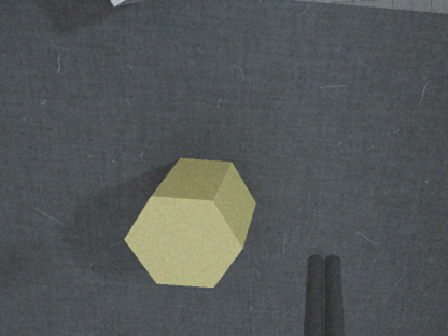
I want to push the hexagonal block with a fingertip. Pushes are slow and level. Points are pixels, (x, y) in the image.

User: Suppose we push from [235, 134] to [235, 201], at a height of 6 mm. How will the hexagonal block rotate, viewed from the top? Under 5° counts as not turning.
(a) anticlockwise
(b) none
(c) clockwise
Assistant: c

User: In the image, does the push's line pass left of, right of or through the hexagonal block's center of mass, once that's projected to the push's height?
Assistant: Right of it

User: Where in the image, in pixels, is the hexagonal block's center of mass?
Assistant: [196, 219]

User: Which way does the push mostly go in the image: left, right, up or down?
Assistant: down
